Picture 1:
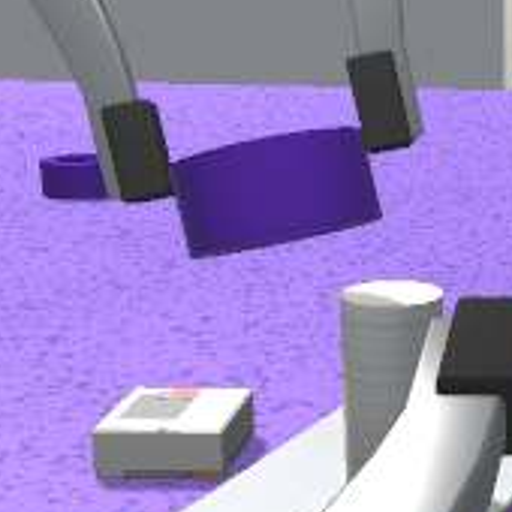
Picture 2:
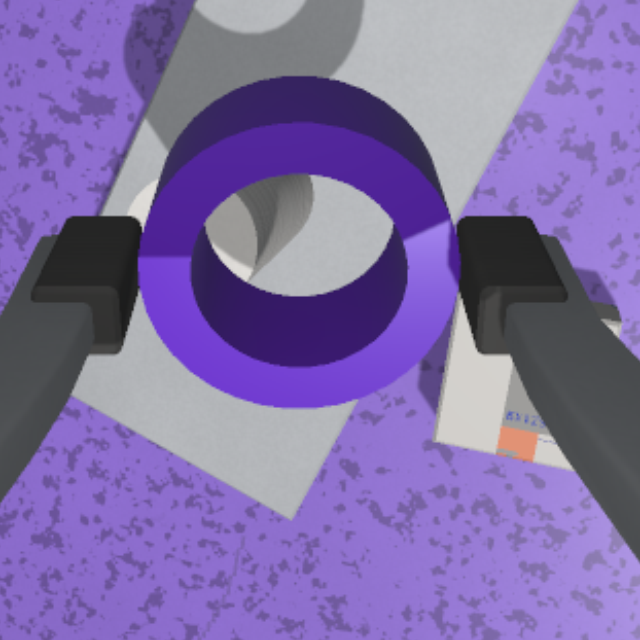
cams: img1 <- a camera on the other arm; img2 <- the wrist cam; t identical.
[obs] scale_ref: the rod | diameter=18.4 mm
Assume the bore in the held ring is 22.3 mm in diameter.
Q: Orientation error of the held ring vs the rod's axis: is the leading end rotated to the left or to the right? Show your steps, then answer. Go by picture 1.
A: Leading end at (288, 238)
10 mm back along its center line: (275, 181)
If it were straight, that would be at (285, 181)
The difference has a component of 11.6 px to the left
At about 6.04 px/mm, that's 11.6 / 6.04 = 1.9 mm
Its tail end leans asin(1.9 / 10) = 11° that way, so its leading end points to the right
=> Right
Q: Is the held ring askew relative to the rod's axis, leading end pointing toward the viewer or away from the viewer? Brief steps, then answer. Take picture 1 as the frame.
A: If it were straight, the held ring would be seen about 78° from end-on
It's seen about 93° from end-on
Its tail end leans 93 - 78 = 15° away from the viewer, so its leading end points toward the viewer
=> Toward
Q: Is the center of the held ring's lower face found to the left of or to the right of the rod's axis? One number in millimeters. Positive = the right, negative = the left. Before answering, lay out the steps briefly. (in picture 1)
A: Leading end at (288, 238), rod at (391, 293)
Gap along the axis ≈ 11.9 mm
Pushed straight on, it lands at (291, 305)
Its miss has a component of 100.3 px to the left
Scale that way ≈ 5.72 px/mm
Offset = 100.3 / 5.72 = 17.5 mm
=> -17.5
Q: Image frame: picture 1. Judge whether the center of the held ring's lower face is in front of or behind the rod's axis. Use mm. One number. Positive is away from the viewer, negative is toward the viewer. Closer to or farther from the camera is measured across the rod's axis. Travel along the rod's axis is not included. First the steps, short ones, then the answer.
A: Picture 1: leading end at (288, 238), rod at (391, 293)
Picture 2: leading end at (299, 212), rod at (189, 241)
Let g be the gap along the axis, d the offset away from picture 1's camera, and s the offset to the right in picture 1
s ≈ -17.6 mm
In picture 1 it looks 9.8 mm out along the axis: 0.97 g + 0.25 d + 0.01 s = 9.8
In picture 2 it looks 4.4 mm across the axis (down is positive): 0.84 d - 0.55 s = 4.4
Solving: g = 11.9 mm, d = -6.3 mm
=> -6.3
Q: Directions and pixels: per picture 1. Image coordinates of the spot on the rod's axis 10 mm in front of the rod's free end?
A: (390, 239)
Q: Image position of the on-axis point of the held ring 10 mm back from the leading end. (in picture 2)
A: (299, 250)
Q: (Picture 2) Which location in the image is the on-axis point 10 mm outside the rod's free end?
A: (164, 259)
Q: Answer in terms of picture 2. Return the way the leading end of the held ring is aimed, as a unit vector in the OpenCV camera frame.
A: [0.00, -0.42, 0.91]
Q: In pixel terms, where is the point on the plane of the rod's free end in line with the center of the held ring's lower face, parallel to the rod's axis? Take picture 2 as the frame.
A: (318, 194)
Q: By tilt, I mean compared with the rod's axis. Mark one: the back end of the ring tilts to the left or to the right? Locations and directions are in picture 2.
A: right
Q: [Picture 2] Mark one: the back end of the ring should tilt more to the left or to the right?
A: left
